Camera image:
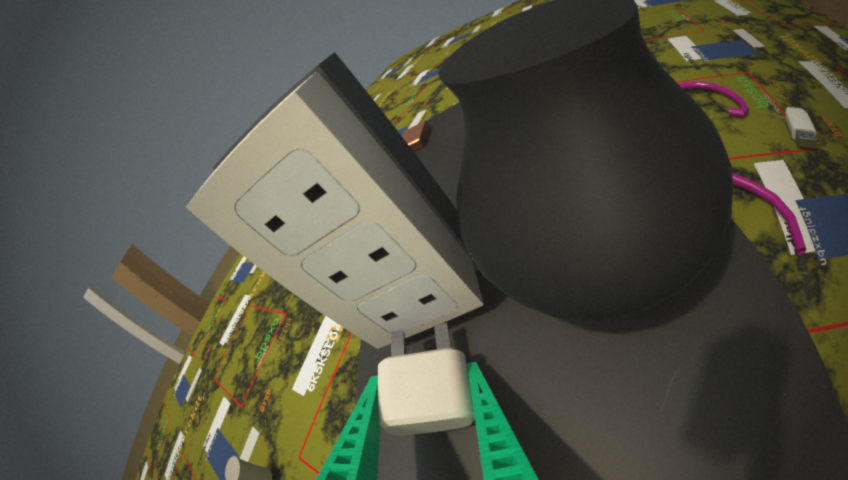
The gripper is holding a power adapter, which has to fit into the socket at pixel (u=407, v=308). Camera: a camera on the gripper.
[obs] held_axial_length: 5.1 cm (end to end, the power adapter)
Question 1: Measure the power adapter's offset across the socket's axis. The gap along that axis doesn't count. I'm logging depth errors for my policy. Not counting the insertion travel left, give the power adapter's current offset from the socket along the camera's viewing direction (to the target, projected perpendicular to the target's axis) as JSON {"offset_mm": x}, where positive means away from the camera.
{"offset_mm": 13.5}
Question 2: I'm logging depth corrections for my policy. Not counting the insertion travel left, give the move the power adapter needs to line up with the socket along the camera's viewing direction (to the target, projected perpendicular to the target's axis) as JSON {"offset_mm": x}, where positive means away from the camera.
{"offset_mm": -13.5}
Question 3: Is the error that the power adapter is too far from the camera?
Yes
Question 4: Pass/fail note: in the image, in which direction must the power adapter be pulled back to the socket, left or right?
Left
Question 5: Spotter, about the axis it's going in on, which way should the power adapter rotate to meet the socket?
Counterclockwise
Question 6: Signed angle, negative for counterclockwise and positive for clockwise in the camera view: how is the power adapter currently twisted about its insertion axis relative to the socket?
22°
